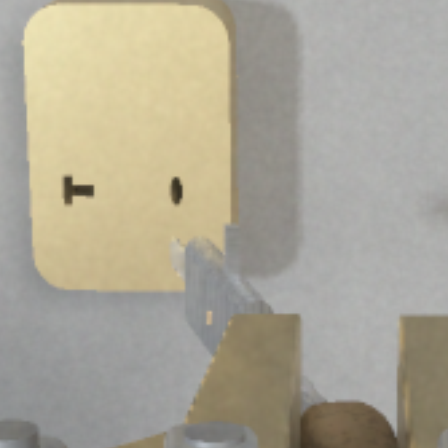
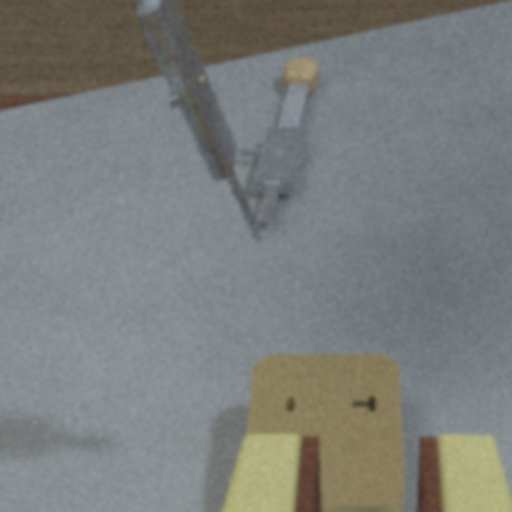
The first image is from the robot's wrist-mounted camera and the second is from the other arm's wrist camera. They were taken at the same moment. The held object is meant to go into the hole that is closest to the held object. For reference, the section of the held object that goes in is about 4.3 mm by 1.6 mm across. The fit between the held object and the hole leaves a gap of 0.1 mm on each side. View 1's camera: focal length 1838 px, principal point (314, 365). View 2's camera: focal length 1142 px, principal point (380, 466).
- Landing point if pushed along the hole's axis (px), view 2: (271, 406)
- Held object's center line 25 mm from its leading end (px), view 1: (217, 304)
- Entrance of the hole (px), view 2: (290, 404)
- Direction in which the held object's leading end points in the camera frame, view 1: [-0.27, -0.31, 0.91]
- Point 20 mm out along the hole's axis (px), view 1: (163, 220)
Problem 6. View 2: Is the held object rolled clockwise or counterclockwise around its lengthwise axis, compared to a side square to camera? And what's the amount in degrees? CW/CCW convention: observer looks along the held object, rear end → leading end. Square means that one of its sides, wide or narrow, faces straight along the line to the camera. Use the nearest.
Can't tell exactly from this view: somewhere between 40 degrees clockwise and 9 degrees clockwise. A closer look or another angle would help.
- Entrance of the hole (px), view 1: (176, 191)
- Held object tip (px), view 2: (257, 236)
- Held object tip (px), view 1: (175, 252)
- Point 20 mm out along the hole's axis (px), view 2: (285, 327)
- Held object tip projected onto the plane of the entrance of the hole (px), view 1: (200, 187)
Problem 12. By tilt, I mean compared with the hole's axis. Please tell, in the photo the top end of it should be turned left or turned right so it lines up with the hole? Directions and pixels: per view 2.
right
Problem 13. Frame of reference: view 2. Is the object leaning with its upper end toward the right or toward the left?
Its upper end is leaning toward the left.
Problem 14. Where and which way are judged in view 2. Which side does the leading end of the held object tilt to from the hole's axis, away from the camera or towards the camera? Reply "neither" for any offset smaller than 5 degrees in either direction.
neither
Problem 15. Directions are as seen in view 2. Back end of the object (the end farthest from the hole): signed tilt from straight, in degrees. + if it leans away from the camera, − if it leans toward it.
2°
